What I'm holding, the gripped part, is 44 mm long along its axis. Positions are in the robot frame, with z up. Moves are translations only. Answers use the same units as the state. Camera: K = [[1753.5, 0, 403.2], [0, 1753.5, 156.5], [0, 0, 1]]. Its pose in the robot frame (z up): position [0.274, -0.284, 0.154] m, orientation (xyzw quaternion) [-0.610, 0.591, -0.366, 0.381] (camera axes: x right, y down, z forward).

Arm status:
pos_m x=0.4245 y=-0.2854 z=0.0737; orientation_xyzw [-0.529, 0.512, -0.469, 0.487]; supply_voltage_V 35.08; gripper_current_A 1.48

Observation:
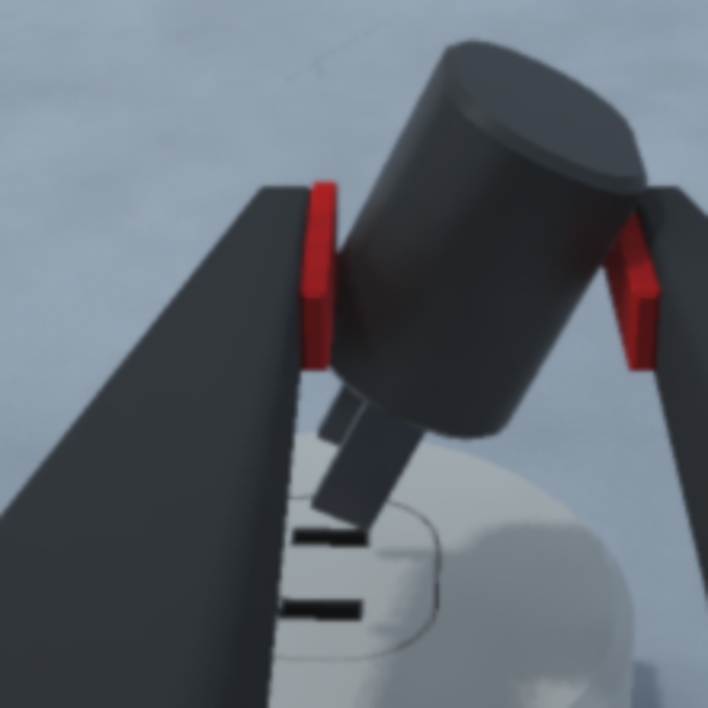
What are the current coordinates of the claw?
x=0.4245 y=-0.2854 z=0.0737

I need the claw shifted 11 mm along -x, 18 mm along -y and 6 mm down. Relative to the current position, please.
x=-0.0110 y=-0.0180 z=-0.0060
